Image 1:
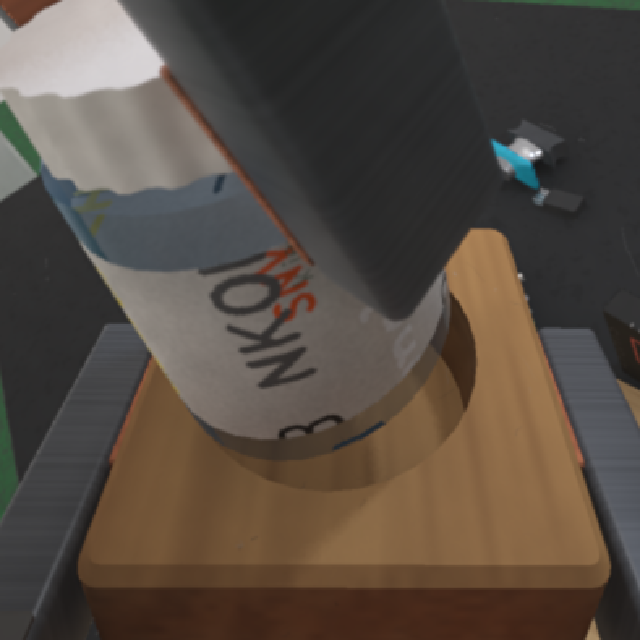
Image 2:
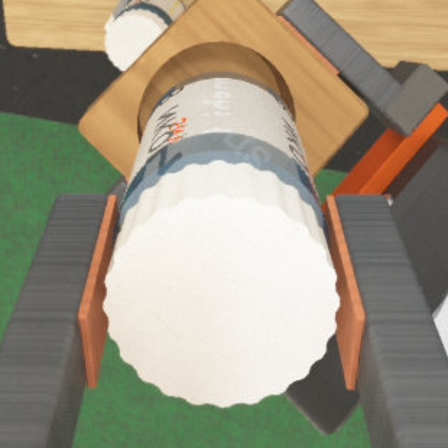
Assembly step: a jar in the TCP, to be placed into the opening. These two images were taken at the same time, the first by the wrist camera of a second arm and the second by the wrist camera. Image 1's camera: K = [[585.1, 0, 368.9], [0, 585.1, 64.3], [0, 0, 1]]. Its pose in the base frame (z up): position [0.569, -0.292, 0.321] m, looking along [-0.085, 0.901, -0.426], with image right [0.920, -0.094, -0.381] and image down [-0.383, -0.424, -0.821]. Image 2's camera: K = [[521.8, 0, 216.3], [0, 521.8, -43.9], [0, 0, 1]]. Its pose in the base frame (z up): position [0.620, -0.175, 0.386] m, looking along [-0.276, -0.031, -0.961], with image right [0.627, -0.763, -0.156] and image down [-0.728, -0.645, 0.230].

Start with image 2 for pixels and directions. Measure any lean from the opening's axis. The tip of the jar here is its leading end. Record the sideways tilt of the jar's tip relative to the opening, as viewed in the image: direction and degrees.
Right, 7°
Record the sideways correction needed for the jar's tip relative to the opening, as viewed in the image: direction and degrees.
Left, 7°
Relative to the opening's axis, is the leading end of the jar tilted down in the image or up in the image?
up
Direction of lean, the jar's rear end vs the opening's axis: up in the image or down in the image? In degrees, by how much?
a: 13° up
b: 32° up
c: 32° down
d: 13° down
d
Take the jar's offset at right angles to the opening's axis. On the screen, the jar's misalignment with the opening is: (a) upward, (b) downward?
(b) downward
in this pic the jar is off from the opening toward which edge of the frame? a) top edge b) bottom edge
b
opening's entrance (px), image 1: [334, 339]
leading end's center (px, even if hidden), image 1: [316, 319]
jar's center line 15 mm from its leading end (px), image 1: [293, 260]
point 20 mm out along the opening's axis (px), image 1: [335, 256]
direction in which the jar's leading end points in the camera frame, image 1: [0.22, 0.85, 0.48]
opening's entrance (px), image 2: [217, 122]
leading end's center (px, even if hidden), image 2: [221, 142]
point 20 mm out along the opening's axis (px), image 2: [225, 137]
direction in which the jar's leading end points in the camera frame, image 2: [0.01, -0.14, 0.99]
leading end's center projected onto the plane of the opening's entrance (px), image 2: [217, 135]
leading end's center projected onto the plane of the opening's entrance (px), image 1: [317, 353]
